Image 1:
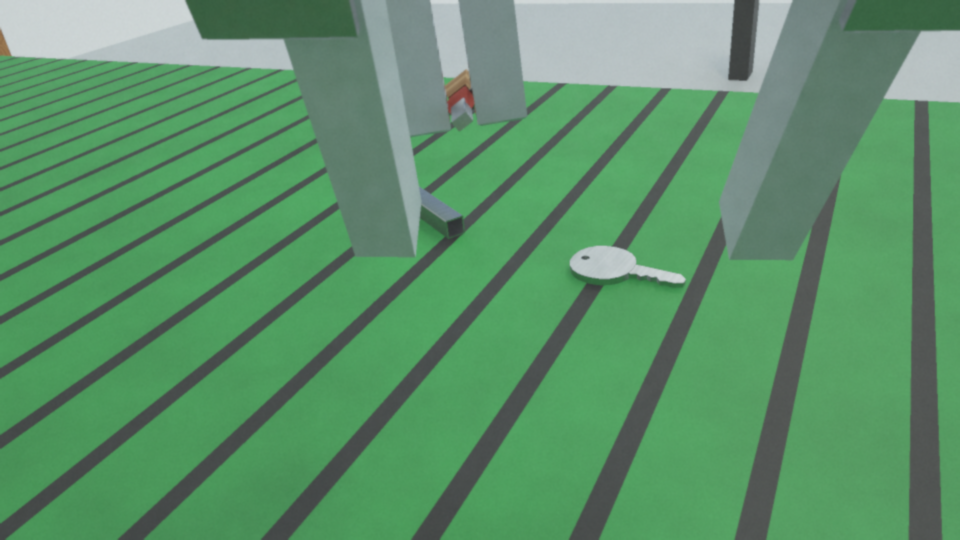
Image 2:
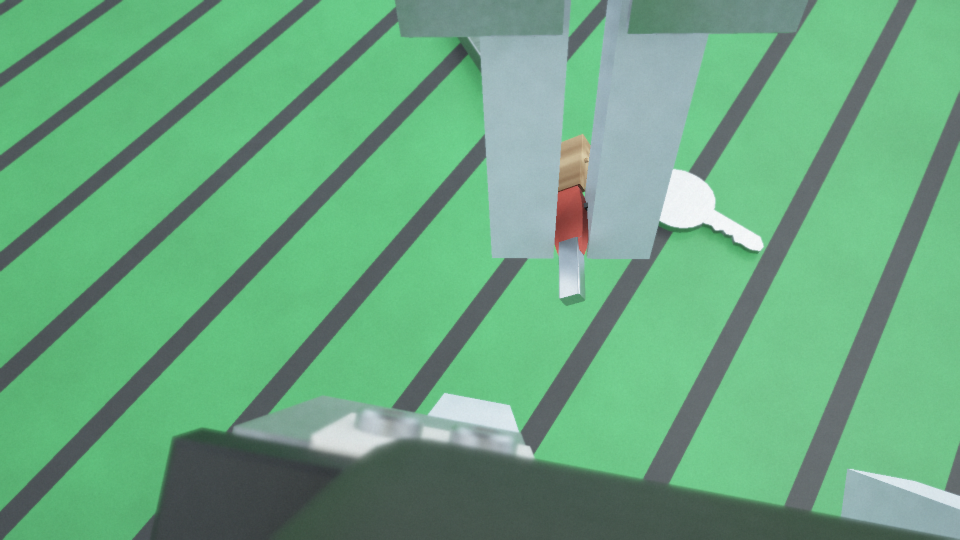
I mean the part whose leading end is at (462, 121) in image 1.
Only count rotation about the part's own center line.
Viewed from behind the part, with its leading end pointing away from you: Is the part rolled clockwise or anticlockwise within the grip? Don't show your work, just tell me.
clockwise
